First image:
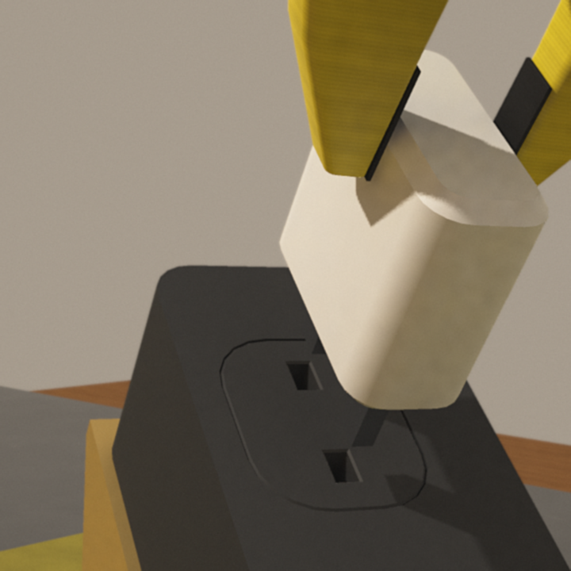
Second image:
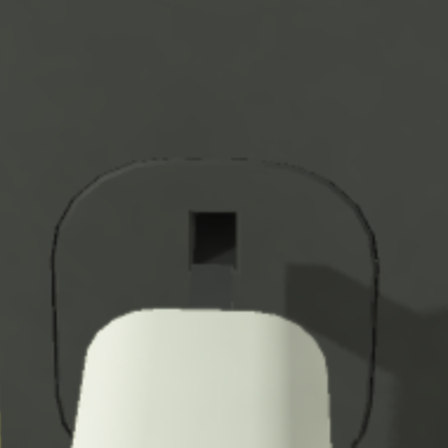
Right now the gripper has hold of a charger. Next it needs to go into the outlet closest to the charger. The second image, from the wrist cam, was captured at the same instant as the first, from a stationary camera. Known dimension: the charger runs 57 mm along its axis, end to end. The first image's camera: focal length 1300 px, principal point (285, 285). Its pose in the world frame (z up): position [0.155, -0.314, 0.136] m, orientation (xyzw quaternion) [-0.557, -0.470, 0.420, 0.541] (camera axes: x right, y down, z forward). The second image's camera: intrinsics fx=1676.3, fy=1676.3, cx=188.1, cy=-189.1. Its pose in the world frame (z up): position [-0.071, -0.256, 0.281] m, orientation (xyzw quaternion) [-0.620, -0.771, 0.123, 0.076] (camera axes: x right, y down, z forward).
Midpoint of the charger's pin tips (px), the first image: (334, 387)
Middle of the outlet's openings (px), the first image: (322, 419)
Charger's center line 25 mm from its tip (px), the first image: (379, 279)
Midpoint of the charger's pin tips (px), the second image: (211, 380)
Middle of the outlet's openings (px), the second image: (213, 332)
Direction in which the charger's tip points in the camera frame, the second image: [0.05, -0.36, 0.93]
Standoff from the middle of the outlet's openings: 7.7 mm
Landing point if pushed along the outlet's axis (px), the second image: (213, 331)
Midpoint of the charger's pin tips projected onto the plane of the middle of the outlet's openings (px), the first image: (322, 418)
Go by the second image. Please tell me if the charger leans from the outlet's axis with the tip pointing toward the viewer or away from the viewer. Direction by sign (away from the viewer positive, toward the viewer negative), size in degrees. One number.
0
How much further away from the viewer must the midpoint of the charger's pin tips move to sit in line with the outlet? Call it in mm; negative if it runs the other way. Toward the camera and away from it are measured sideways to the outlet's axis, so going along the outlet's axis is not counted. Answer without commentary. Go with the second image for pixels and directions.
0.2
